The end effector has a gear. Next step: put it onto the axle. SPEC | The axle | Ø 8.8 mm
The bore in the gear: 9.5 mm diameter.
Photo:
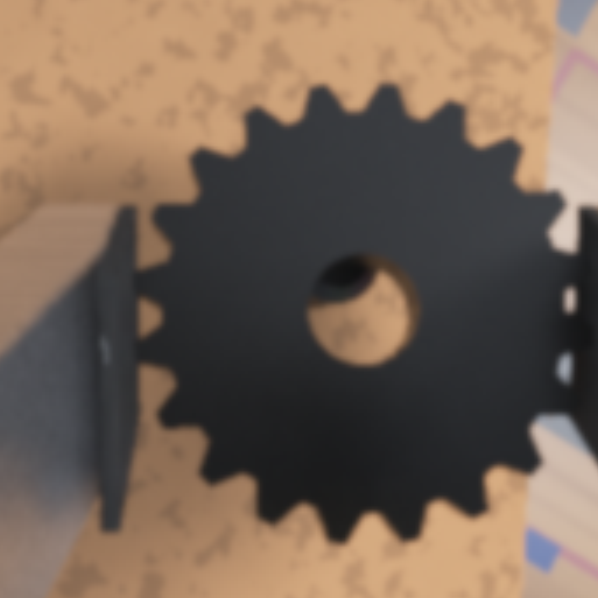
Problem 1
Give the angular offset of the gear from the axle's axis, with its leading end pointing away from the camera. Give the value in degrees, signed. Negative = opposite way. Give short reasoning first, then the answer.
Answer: If it were straight, the gear would be seen about 16° from end-on
It's seen about 6° from end-on
Its tail end leans 16 - 6 = 10° towards the camera, so its leading end points away from the camera
Final answer: 10
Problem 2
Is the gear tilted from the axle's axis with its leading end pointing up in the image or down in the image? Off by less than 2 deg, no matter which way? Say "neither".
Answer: down
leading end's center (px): [355, 315]
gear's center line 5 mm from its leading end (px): [360, 311]
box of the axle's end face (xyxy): [310, 226, 369, 288]
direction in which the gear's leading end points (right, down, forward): [0.00, 0.14, 0.99]
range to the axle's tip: 14.1 cm
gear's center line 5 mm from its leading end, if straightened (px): [370, 313]
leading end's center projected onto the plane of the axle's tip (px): [343, 317]
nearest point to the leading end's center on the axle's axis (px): [351, 254]
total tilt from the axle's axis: 11 deg
